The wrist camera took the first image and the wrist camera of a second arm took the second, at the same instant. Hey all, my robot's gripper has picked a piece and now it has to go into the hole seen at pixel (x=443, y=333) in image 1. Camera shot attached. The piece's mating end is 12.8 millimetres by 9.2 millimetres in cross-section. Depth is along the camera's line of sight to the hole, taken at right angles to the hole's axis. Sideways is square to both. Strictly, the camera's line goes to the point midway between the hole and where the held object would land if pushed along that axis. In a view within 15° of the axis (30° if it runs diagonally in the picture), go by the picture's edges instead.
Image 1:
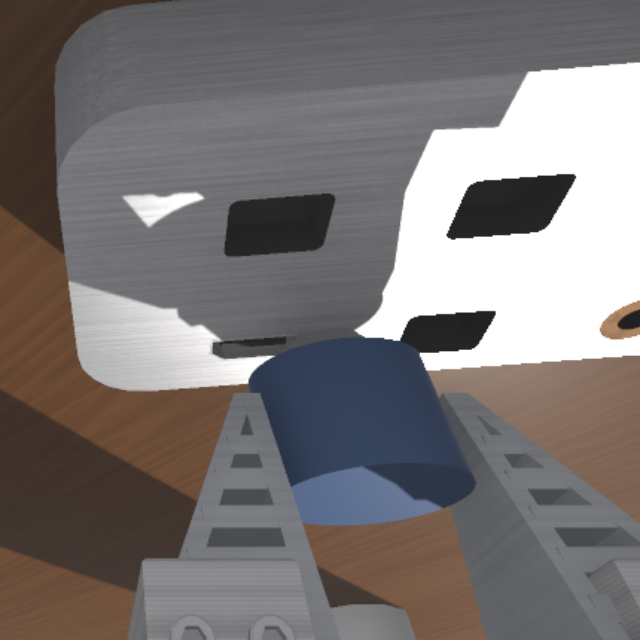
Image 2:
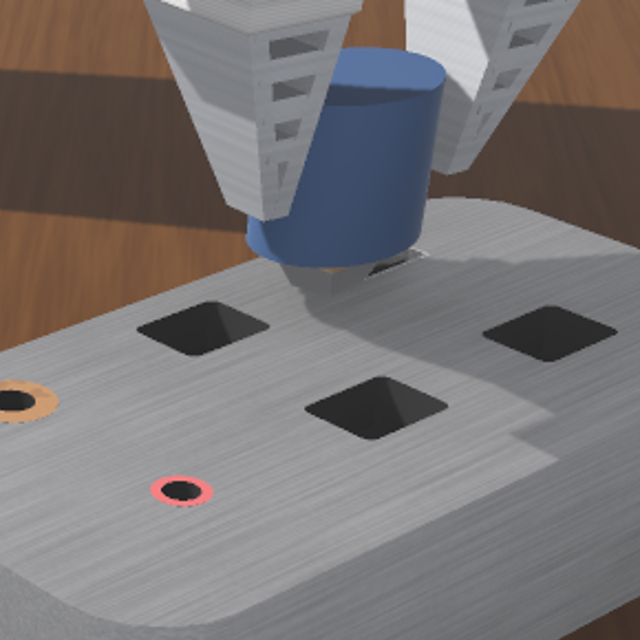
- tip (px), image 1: [322, 341]
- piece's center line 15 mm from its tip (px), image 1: [347, 418]
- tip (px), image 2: [327, 282]
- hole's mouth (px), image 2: [203, 328]
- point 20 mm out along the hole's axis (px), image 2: [215, 178]
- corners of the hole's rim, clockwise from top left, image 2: [131, 329], [212, 298], [275, 326], [193, 358]
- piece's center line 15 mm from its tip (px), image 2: [342, 172]
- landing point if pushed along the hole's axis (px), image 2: [326, 288]
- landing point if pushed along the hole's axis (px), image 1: [321, 337]
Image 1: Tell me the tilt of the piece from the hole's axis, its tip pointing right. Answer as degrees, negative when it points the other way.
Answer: +2
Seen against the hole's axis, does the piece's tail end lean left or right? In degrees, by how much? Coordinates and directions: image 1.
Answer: 2 deg left
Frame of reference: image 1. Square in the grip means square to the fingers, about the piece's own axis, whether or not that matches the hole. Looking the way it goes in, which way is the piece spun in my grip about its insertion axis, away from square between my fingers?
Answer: Counterclockwise
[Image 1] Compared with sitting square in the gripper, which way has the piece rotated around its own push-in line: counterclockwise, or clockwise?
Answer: It has rotated counterclockwise, by 12 degrees.
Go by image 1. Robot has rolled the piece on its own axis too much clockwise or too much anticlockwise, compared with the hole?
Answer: anticlockwise
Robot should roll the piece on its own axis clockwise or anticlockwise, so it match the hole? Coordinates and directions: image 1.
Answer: clockwise
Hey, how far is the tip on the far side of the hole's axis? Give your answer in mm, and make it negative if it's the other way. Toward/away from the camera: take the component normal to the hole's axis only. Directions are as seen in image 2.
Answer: +15
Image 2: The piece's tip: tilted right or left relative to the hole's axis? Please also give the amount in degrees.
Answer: 1 deg left
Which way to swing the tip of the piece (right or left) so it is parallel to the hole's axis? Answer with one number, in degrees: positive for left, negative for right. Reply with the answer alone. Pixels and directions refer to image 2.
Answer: -1
